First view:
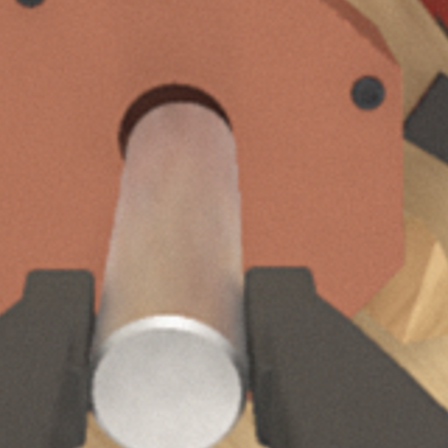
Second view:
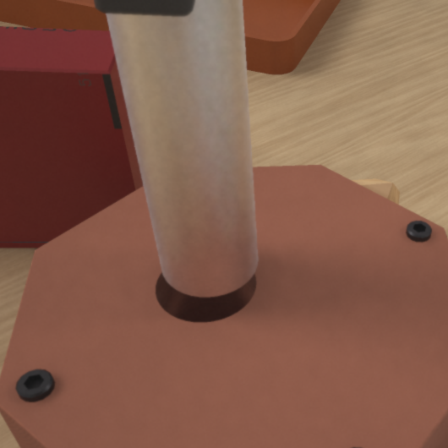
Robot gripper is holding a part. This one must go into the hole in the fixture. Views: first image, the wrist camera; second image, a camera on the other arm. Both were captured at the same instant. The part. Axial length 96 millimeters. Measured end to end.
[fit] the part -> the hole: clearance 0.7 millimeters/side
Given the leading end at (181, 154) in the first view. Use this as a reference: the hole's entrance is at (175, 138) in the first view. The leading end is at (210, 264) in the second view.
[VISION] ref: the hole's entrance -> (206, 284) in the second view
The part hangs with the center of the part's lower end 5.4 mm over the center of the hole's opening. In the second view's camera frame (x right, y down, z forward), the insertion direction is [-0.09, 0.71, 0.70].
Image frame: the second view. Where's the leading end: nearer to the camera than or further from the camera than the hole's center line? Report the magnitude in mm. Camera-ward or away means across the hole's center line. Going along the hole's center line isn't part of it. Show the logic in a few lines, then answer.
The second view: leading end at (210, 264), hole at (206, 284)
The first view: leading end at (181, 154), hole at (175, 138)
Let g be the gap along the axis, d the offset away from the second view's camera, and s the offset to the right in the second view
s ≈ 1.6 mm
In the second view it looks 4.5 mm out along the axis: 0.69 g + 0.73 d - 0.01 s = 4.5
In the first view it looks 1.3 mm across the axis (right is positive): 0.98 d + 0.19 s = 1.3
Solving: g = 5.5 mm, d = 1.0 mm
Final answer: Further, 1.0 mm

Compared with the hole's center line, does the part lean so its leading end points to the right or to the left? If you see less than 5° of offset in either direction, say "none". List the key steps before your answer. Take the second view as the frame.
Leading end at (210, 264)
50 mm back along its center line: (184, 70)
If it were straight, that would be at (185, 67)
The difference has a component of 1.4 px to the left
At about 5.85 px/mm, that's 1.4 / 5.85 = 0.2 mm
Its back end leans asin(0.2 / 50) = 0° that way
Final answer: none

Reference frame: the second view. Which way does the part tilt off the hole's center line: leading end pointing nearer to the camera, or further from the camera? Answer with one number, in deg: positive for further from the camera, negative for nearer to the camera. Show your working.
If it were straight, the part would be seen about 45° from end-on
It's seen about 44° from end-on
Its back end leans 45 - 44 = 1° nearer to the camera, so its leading end points further from the camera
Final answer: 1

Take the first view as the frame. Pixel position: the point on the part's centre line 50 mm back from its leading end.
(175, 254)

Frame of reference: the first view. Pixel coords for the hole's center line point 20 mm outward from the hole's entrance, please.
(175, 172)

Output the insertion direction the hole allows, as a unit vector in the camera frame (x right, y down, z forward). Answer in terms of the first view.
[0.03, -0.42, 0.91]

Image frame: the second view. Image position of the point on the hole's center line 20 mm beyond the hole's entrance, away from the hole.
(197, 221)

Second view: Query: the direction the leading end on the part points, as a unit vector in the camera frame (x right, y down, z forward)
[-0.09, 0.70, 0.71]

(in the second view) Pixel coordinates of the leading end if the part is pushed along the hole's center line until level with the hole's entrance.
(212, 280)

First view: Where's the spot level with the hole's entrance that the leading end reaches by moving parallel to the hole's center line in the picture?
(181, 145)

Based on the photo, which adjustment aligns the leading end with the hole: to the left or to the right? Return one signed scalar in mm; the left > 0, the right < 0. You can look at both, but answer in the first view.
1.3

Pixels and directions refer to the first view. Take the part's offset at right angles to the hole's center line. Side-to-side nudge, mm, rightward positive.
-1.3 mm
